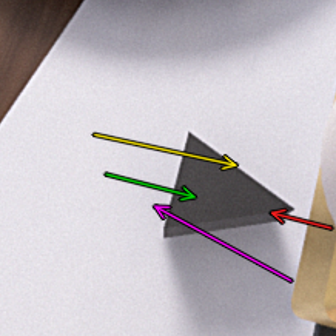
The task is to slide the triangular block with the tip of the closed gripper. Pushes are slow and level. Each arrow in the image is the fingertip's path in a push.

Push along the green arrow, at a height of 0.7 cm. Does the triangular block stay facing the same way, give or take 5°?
Yes

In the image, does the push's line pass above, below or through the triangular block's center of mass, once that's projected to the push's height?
Through it

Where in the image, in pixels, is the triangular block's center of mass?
[212, 196]

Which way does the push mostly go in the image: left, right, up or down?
right
